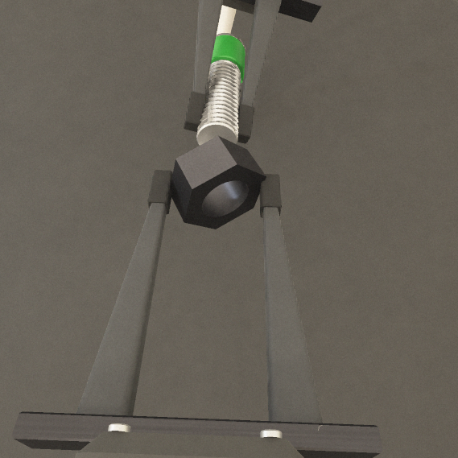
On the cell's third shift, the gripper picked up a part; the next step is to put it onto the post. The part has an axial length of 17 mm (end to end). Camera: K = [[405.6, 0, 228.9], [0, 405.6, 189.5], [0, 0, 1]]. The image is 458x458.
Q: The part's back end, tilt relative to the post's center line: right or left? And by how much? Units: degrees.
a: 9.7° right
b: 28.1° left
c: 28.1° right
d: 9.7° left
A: c
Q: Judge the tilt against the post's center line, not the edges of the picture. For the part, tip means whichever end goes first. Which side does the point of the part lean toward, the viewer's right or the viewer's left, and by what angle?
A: The viewer's left, 28.1°
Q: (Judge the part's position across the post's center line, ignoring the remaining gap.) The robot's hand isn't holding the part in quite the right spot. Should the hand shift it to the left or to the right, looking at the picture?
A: It should shift it to the right.
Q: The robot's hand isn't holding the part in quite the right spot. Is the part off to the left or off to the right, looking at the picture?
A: It's off to the left.
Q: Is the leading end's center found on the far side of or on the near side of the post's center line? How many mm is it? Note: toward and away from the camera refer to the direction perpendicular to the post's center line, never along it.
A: near side, 4.6 mm
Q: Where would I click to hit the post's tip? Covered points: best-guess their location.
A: (217, 139)
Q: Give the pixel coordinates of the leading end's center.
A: (208, 170)
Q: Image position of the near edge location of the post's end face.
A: (218, 124)
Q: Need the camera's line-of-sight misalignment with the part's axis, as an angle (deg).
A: 51.0°
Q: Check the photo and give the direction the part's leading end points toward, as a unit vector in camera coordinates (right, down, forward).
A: [-0.43, -0.70, 0.57]
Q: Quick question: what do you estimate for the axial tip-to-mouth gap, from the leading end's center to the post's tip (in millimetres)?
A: 24.6 mm
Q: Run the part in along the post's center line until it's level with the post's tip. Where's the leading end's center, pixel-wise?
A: (212, 131)
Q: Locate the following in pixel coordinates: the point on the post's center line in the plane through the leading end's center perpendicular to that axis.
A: (213, 178)
